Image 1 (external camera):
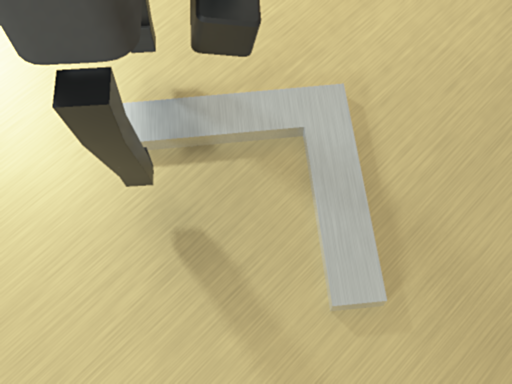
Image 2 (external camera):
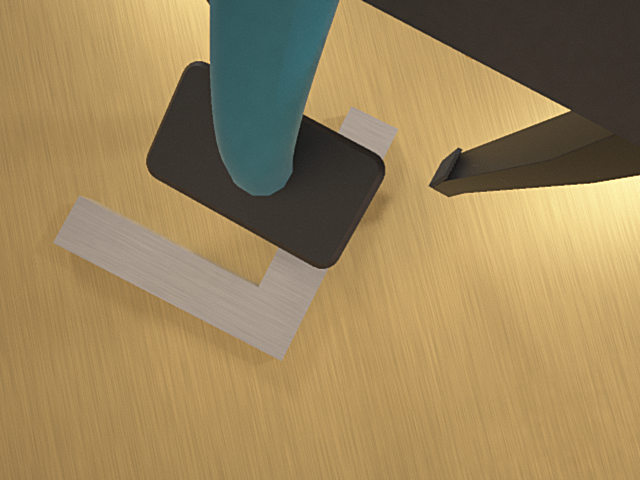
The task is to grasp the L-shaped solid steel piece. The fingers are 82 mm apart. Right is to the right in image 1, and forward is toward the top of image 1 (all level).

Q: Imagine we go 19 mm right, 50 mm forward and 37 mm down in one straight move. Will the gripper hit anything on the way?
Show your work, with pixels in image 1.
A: Path of the gripper's tip: (142, 107) to (185, 76)
Height above the table: 25 mm to -12 mm
After 35 mm, a finger hits the L-shaped solid steel piece at (153, 139).
Answer: Yes
